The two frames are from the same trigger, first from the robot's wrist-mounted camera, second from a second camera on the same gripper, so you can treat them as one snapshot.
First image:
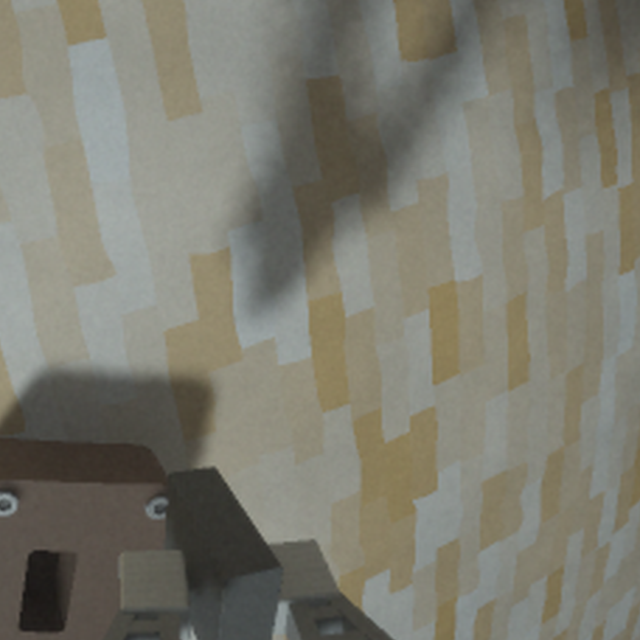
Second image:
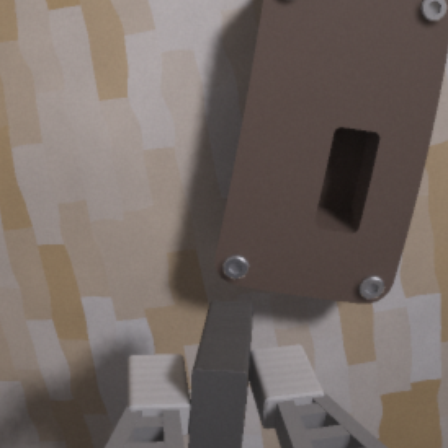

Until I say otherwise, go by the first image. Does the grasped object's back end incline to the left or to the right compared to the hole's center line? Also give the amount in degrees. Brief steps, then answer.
Leading end at (189, 519)
30 mm back along its center line: (246, 623)
If it were straight, that would be at (248, 615)
The difference has a component of 4.0 px to the left
At about 6.38 px/mm, that's 4.0 / 6.38 = 0.6 mm
Its back end leans asin(0.6 / 30) = 1° that way, so its leading end points to the right
Answer: left, 1 deg

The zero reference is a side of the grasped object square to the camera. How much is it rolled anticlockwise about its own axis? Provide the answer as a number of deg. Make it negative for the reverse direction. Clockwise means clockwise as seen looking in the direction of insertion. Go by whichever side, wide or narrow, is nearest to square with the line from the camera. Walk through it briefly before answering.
Across its leading end, its midline runs from (165, 523) to (213, 515)
Square to the camera, that would run from (167, 530) to (211, 508)
So it's rolled about 23° clockwise
Answer: -23

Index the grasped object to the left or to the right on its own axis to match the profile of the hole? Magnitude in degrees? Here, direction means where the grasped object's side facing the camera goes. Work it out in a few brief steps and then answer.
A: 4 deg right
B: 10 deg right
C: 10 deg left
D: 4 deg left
Across its leading end, its midline runs from (165, 523) to (213, 515)
Matched to the hole, that would run from (165, 520) to (212, 518)
So it's rolled about 10° to the left
Answer: B

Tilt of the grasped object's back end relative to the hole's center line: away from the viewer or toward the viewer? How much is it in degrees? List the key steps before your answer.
Leading end at (189, 519)
30 mm back along its center line: (246, 623)
If it were straight, that would be at (248, 615)
The difference has a component of 6.2 px away from the viewer
At about 4.03 px/mm, that's 6.2 / 4.03 = 1.5 mm
Its back end leans asin(1.5 / 30) = 3° that way, so its leading end points toward the viewer
Answer: away, 3 deg

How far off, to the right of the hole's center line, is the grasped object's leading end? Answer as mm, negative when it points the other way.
33.0

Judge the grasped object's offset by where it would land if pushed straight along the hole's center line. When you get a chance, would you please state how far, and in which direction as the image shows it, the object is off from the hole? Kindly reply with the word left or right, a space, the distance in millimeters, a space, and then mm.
right 33.0 mm

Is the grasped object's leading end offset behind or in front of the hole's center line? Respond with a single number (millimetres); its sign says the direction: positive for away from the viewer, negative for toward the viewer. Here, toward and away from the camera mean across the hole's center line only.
-25.3

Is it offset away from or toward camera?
Toward
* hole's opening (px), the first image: (47, 593)
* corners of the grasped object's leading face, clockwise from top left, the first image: (167, 472), (216, 465), (209, 560), (163, 569)
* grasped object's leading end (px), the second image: (229, 348)
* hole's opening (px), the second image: (347, 181)
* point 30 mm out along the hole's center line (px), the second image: (363, 225)
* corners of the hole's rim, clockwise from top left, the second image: (335, 126), (381, 132), (357, 234), (312, 227)
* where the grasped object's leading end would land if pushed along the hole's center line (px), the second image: (236, 303)
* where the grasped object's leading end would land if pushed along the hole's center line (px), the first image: (156, 464)
